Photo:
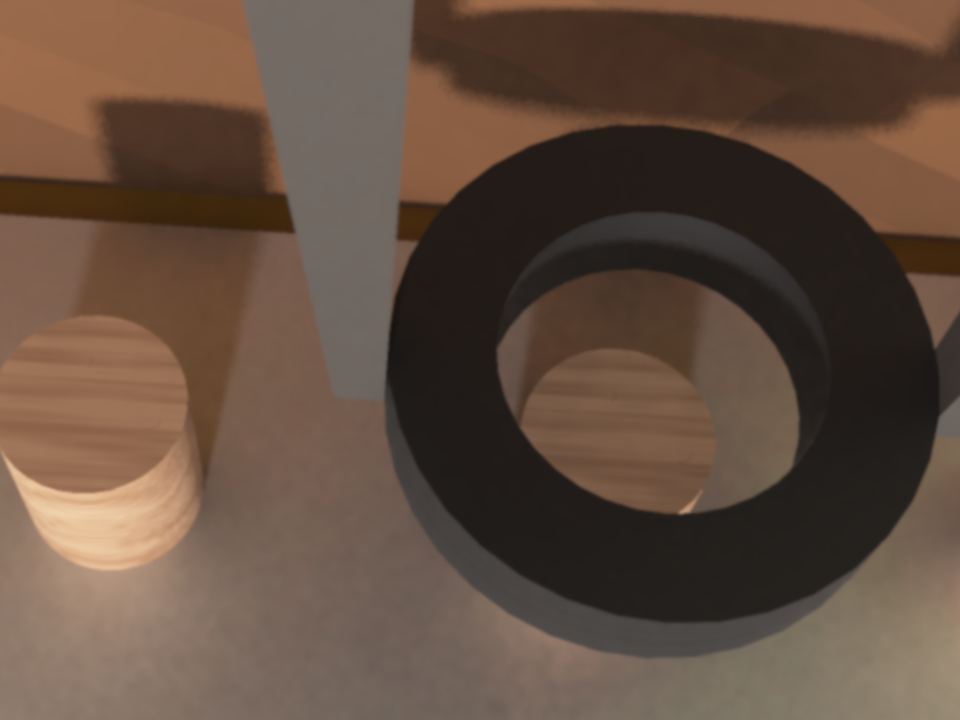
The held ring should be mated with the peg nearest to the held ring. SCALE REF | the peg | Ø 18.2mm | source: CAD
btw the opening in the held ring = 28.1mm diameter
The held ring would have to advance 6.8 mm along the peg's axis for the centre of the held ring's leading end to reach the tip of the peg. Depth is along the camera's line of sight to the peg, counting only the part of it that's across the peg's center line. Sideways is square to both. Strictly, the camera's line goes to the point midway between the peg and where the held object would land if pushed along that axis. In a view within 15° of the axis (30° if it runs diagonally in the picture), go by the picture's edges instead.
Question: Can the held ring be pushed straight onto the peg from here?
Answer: Yes. It's lined up and straight, so slide it straight on.
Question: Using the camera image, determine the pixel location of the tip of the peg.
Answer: [618, 436]
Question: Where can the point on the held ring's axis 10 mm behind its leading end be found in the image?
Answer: [663, 358]
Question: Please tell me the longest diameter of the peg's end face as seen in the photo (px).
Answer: 197 px
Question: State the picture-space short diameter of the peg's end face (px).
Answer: 175 px
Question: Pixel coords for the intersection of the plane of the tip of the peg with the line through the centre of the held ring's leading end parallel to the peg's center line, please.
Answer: [630, 437]
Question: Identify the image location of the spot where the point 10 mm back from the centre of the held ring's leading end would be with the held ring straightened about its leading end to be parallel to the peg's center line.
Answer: [663, 358]
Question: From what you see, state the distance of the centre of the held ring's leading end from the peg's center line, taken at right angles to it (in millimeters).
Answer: 1 mm
